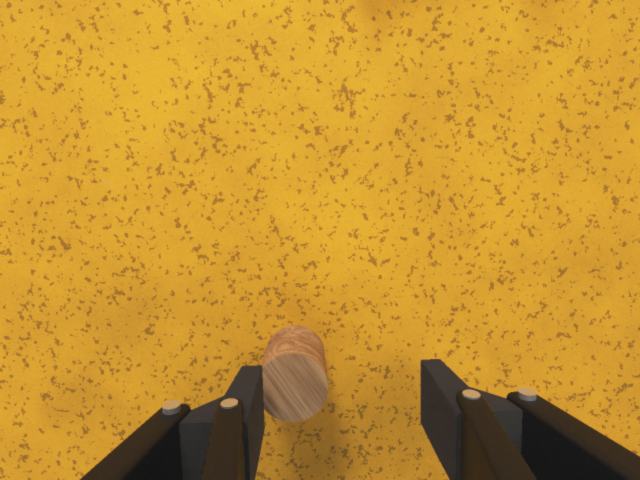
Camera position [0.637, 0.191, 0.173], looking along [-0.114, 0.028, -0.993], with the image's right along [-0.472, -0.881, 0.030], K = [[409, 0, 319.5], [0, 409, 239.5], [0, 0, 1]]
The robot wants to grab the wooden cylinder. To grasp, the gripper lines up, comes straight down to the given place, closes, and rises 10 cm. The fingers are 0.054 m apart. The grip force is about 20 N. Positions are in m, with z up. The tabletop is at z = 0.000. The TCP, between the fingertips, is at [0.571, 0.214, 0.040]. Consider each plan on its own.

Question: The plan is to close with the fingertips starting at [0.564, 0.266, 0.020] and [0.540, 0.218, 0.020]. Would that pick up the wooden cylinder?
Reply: No.

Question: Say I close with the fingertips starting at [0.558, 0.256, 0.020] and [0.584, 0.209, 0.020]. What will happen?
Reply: It's held firmly, and lifts cleanly.

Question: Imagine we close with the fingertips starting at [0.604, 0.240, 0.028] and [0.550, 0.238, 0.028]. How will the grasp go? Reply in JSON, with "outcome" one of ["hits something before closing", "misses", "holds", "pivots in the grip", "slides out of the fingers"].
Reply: {"outcome": "holds"}
